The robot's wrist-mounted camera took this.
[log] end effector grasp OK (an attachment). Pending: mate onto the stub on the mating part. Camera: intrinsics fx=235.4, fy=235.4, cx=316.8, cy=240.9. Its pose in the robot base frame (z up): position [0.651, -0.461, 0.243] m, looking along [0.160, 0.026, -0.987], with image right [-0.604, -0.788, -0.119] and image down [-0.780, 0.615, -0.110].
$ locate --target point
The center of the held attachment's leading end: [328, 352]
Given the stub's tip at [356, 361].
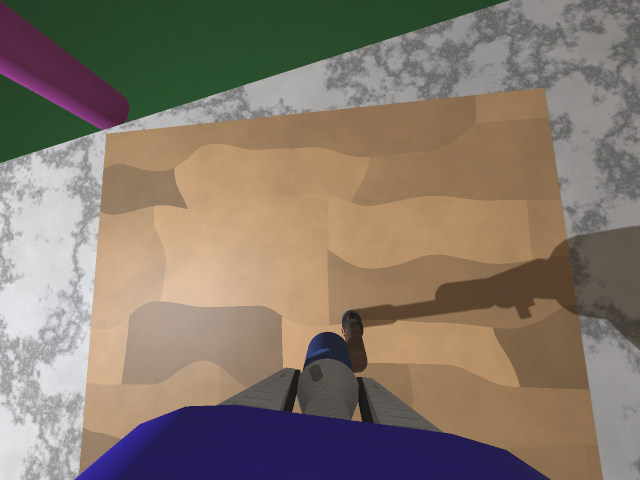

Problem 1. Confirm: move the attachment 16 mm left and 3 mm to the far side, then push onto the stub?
Not yet. That move goes the wrong way. Swing the attachment's back end 4° left and 2° to the near side, pivoting on its leading end. Move the attachment 16 mm right and 3 mm to the far side. Then slide it straight on.

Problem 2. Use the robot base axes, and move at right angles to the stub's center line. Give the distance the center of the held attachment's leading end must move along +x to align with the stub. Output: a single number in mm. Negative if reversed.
-13

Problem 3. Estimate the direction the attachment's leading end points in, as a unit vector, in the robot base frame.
[0.08, 0.03, -1.00]

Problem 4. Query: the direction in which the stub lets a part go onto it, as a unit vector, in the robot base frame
[0.00, 0.00, -1.00]

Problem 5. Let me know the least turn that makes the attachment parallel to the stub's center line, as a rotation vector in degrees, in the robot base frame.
[-2, 4, 0]
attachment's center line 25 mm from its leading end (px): [327, 375]
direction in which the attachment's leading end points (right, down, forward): [0.05, 0.07, 1.00]
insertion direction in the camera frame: [0.12, 0.11, 0.99]
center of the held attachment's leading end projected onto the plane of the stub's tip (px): [328, 352]
